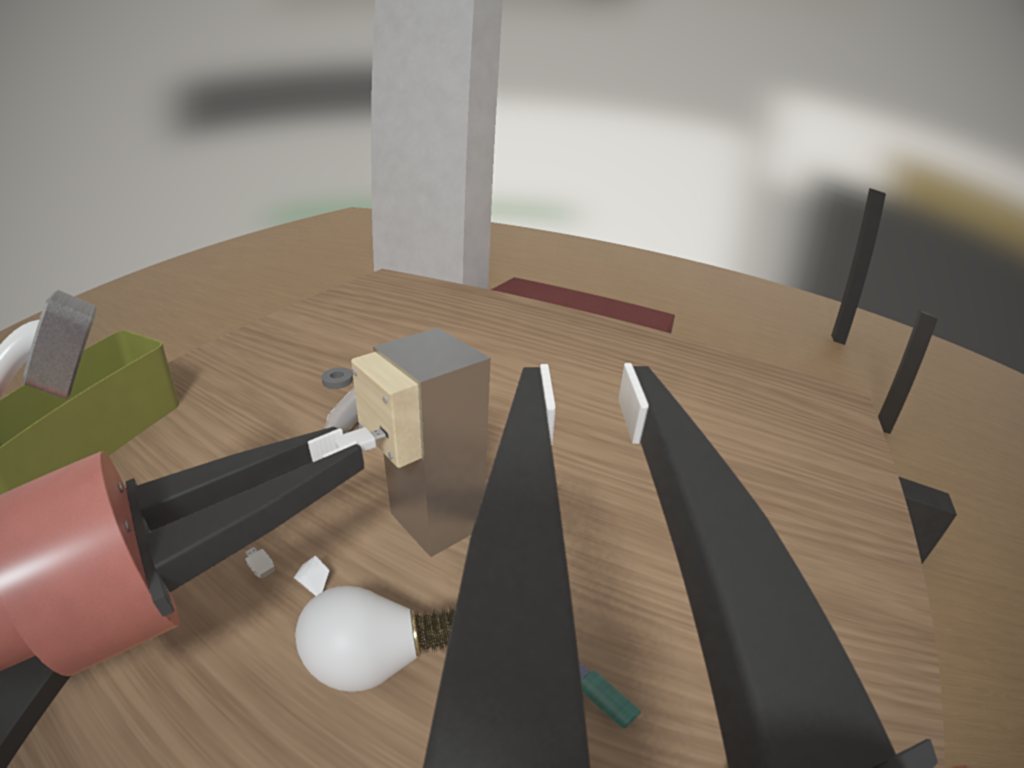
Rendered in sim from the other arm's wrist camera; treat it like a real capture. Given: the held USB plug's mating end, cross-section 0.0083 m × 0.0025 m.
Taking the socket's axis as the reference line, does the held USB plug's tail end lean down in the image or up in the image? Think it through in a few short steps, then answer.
Leading end at (383, 432)
20 mm back along its center line: (348, 444)
If it were straight, that would be at (349, 446)
The difference has a component of 1.9 px up in the image
At about 1.95 px/mm, that's 1.9 / 1.95 = 1.0 mm
Its tail end leans asin(1.0 / 20) = 3° that way, so its leading end points down in the image
So: up

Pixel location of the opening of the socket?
(384, 432)

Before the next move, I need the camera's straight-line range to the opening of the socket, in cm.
25.7 cm

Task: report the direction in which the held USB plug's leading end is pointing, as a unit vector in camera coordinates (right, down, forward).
[0.82, -0.28, 0.51]

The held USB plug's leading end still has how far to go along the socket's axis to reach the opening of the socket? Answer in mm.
0.6 mm

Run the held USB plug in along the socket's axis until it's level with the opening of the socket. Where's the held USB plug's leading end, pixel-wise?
(383, 432)
